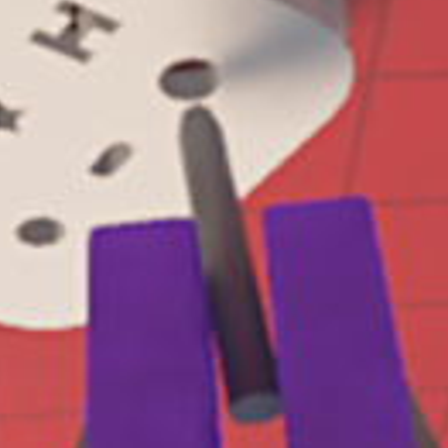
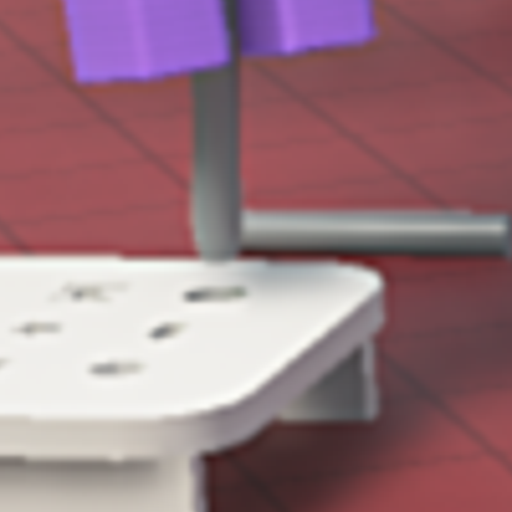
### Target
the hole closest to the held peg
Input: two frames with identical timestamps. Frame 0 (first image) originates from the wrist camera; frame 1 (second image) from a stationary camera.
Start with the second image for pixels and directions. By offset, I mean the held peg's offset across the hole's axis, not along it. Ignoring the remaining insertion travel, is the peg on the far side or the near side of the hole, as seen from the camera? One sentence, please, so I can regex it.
It is on the near side.
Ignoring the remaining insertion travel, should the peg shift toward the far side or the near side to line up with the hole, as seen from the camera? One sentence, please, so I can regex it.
It should shift toward the far side.
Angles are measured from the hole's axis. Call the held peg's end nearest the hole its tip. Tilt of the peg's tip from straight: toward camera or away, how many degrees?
Toward, 3°
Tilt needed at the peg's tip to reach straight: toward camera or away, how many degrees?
Away, 3°
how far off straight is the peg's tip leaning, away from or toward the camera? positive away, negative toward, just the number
-3°
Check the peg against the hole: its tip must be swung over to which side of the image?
Right
